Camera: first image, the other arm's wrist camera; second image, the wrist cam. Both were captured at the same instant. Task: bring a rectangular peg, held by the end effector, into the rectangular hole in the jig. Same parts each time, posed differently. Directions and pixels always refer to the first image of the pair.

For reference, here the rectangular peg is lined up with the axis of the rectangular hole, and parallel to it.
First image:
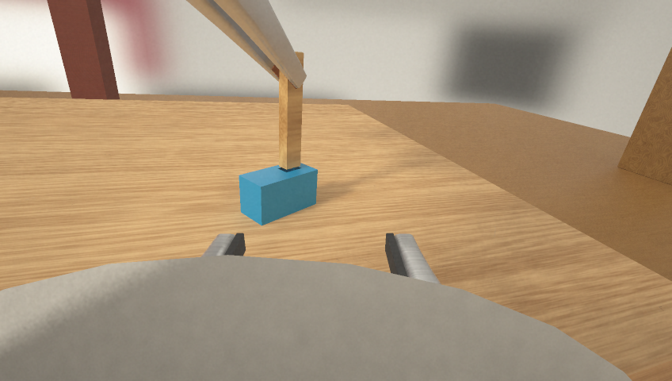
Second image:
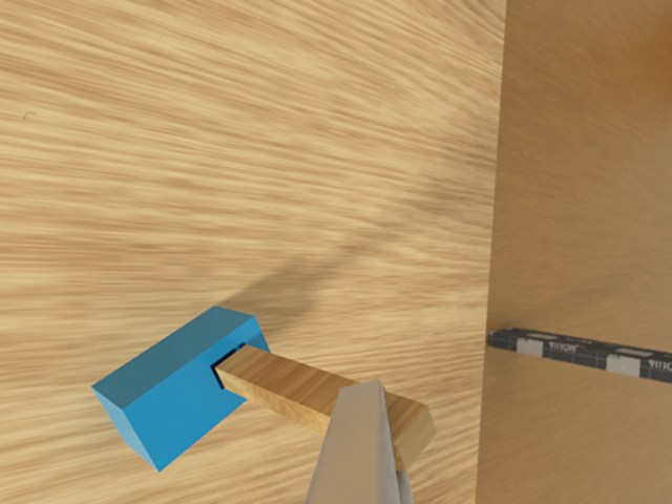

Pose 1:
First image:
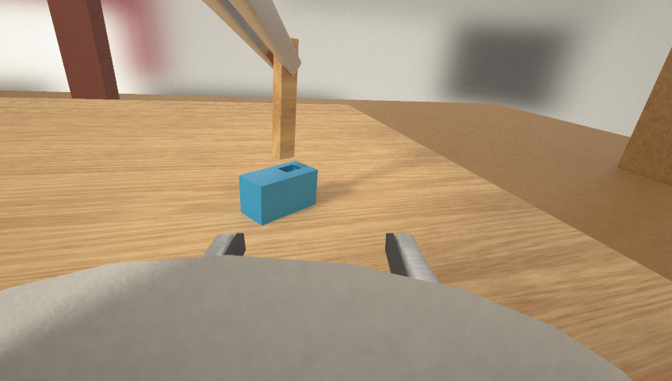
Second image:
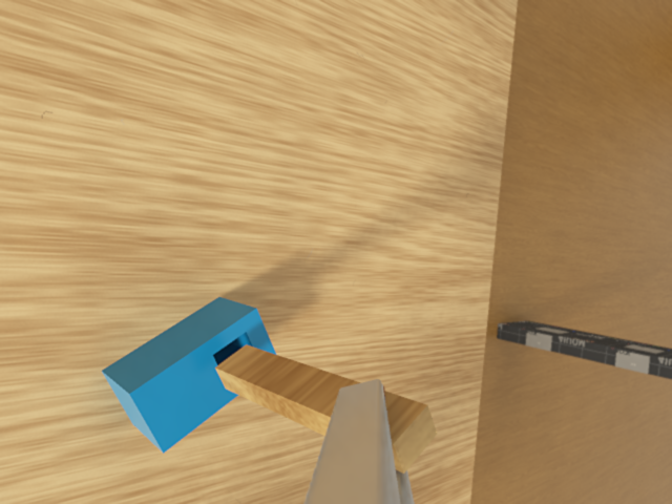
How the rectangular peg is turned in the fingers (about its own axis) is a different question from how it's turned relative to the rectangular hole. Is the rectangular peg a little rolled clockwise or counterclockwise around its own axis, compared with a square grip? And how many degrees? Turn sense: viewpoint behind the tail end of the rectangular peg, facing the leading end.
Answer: 0.0°
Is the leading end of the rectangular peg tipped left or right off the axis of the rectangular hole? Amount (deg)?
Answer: 1.0° left
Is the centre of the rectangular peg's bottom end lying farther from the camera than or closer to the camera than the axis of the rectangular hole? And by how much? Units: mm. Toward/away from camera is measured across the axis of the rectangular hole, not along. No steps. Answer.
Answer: 2.3 mm closer
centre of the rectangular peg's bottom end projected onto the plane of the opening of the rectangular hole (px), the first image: (283, 169)
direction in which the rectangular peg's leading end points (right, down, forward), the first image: [-0.09, 0.92, 0.37]

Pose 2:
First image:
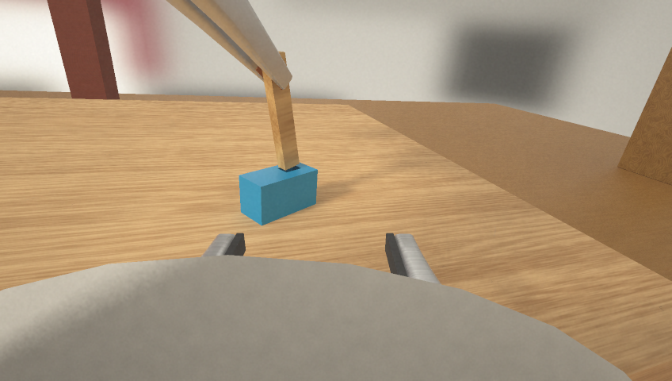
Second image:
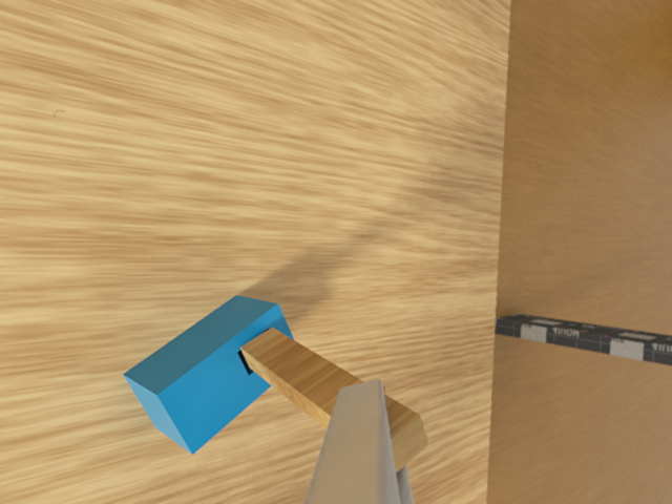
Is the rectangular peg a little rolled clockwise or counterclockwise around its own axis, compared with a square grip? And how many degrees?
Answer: 0.0°
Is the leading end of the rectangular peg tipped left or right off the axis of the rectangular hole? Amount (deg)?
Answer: 8.2° right
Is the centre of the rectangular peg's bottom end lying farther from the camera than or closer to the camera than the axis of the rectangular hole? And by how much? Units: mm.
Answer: 1.9 mm farther
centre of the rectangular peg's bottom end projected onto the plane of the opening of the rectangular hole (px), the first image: (288, 167)
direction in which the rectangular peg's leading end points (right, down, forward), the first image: [0.05, 0.85, 0.53]

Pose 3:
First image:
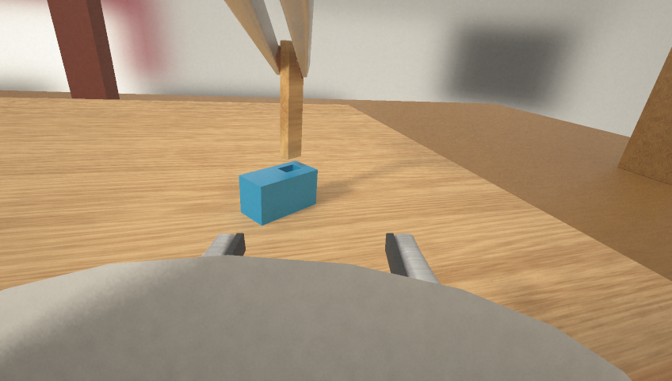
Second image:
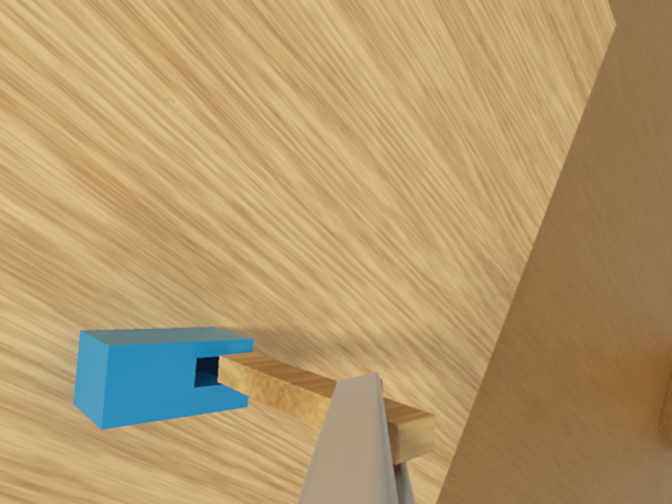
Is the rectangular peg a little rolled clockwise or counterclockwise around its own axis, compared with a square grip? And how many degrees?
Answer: 30.3° clockwise
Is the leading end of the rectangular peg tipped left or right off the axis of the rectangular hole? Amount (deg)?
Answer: 0.0°
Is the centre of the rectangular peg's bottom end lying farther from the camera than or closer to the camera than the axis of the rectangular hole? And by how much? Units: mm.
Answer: 4.7 mm farther
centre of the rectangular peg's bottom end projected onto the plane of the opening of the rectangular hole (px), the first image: (290, 166)
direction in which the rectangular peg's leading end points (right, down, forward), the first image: [-0.07, 0.91, 0.41]

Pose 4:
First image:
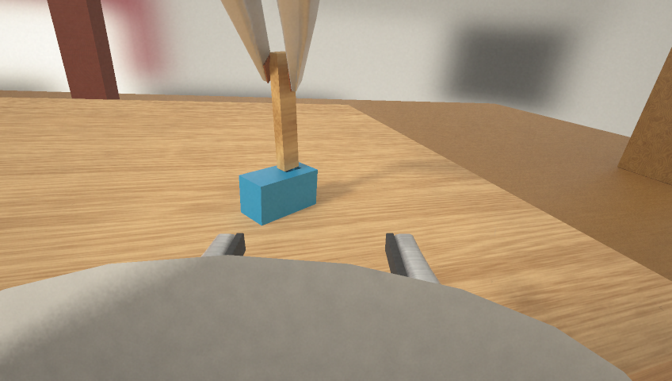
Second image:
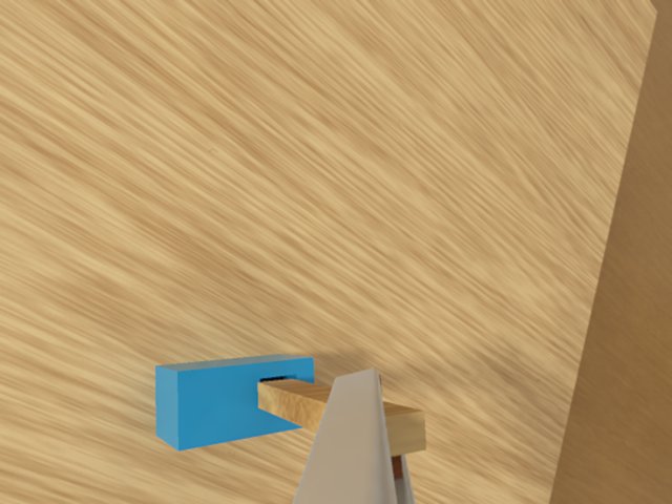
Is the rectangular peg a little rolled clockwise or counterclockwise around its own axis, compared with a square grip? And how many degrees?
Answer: 28.6° clockwise
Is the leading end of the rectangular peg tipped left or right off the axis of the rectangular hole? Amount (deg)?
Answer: 3.8° right
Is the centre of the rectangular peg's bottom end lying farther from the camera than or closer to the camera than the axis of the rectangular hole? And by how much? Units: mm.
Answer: 1.8 mm closer
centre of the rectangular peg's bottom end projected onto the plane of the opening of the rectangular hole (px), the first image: (288, 169)
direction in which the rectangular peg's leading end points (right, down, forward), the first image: [-0.01, 0.88, 0.47]

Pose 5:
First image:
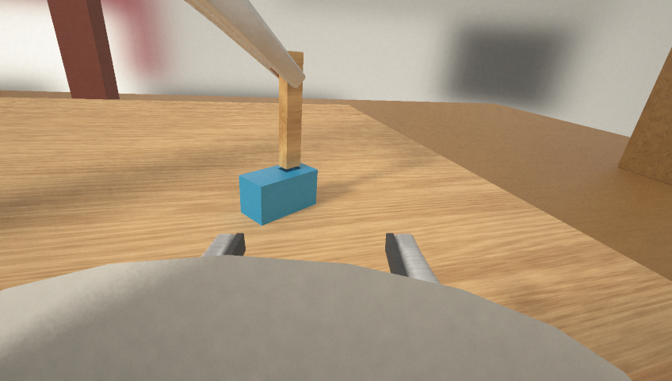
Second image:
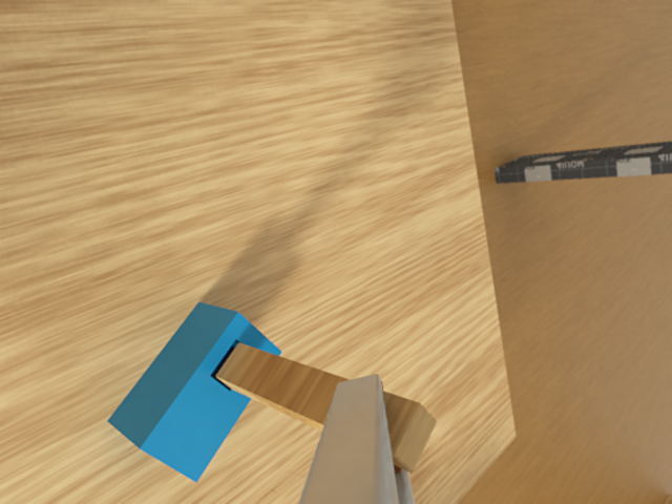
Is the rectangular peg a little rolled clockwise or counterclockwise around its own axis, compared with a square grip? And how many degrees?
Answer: 21.6° counterclockwise
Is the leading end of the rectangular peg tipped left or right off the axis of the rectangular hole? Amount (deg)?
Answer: 0.0°
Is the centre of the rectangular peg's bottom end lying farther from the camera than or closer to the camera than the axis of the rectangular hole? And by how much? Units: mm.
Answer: 0.2 mm farther
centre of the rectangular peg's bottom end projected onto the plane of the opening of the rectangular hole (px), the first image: (289, 168)
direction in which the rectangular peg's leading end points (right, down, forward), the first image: [-0.07, 0.91, 0.41]
